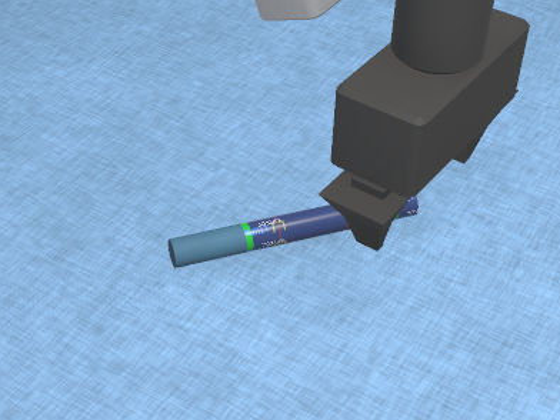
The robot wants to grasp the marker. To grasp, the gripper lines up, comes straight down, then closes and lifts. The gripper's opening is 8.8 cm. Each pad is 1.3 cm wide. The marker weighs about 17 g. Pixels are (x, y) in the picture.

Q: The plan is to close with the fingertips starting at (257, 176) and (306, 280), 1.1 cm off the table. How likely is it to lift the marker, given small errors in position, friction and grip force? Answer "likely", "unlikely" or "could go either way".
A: could go either way
